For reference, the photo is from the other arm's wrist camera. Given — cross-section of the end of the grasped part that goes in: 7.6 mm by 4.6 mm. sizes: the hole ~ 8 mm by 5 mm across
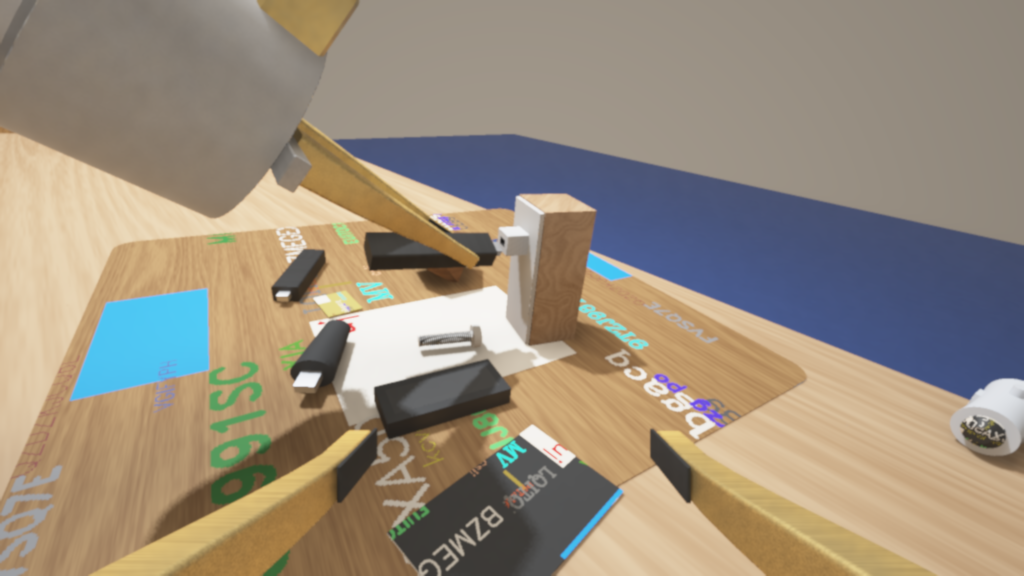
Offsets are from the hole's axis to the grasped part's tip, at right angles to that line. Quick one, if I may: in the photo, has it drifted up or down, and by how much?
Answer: Down, 4 mm
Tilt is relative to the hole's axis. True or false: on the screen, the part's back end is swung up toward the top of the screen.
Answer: True
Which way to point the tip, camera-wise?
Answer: Toward the camera.
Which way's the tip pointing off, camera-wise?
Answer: Away from the camera.
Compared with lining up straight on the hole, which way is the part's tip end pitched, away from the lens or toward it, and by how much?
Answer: Away from the lens, 8°
